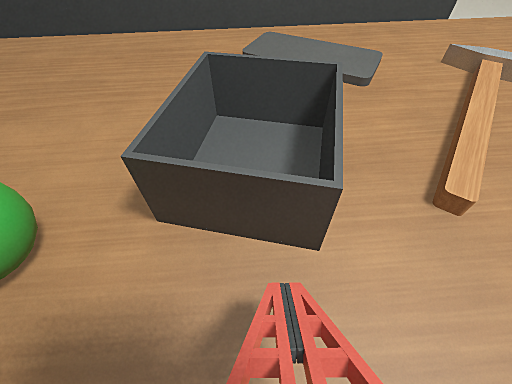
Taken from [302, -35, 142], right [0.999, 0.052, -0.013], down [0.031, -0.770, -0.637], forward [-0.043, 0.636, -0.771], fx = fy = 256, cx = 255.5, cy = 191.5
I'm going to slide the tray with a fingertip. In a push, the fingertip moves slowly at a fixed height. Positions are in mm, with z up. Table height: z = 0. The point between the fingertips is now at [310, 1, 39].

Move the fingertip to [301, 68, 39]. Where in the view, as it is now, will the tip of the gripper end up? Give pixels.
[265, 167]

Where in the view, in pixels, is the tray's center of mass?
[254, 145]

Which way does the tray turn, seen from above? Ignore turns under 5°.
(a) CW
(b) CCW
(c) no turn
c

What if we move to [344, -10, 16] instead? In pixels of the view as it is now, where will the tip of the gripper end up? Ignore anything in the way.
[359, 334]

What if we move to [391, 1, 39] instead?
[495, 298]

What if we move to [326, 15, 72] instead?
[337, 212]

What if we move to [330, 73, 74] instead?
[328, 108]

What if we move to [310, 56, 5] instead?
[278, 219]

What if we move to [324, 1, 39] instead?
[319, 289]

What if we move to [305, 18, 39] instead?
[271, 248]

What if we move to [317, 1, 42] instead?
[301, 285]
